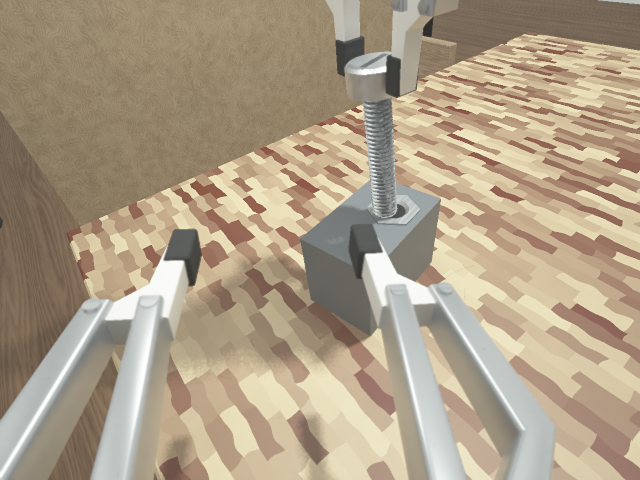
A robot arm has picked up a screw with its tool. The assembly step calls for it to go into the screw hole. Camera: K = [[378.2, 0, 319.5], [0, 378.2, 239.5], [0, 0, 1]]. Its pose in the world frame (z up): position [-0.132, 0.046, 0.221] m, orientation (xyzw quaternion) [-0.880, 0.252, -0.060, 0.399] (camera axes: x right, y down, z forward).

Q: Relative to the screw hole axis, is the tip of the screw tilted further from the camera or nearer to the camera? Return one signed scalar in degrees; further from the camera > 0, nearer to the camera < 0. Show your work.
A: If it were straight, the screw would be seen about 51° from end-on
It's seen about 54° from end-on
Its rear end leans 54 - 51 = 3° further from the camera, so its tip points nearer to the camera
So: -3
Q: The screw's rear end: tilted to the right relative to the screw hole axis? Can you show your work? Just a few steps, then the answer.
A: Tip at (385, 211)
50 mm back along its center line: (380, 140)
If it were straight, that would be at (386, 141)
The difference has a component of 7.0 px to the left
At about 1.79 px/mm, that's 7.0 / 1.79 = 3.9 mm
Its rear end leans asin(3.9 / 50) = 4° that way, so its tip points to the right
So: no
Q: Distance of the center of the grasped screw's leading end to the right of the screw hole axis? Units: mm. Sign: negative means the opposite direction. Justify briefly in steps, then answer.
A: Tip at (385, 211), screw hole at (392, 208)
Gap along the axis ≈ 0.8 mm
Pushed straight in, it lands at (385, 212)
Its miss has a component of 7.8 px to the left
Scale that way ≈ 1.55 px/mm
Offset = 7.8 / 1.55 = 5.0 mm
So: -5.0
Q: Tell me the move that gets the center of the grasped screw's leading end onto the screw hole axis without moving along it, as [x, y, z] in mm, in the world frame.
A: [6.5, 0.1, 0.0]
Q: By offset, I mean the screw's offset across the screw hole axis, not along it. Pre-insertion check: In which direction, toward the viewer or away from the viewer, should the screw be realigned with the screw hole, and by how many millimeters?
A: Away from the viewer, 4.1 mm
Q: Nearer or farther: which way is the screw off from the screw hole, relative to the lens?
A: Nearer
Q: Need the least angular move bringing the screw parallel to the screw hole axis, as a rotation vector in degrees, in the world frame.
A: [4, 2, 0]
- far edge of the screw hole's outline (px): (393, 200)
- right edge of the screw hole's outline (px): (405, 208)
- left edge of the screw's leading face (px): (373, 211)
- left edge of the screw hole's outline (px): (380, 208)
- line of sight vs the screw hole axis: 52 degrees
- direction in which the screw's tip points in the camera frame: [0.17, 0.76, 0.63]
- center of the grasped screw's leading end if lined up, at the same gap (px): (392, 207)
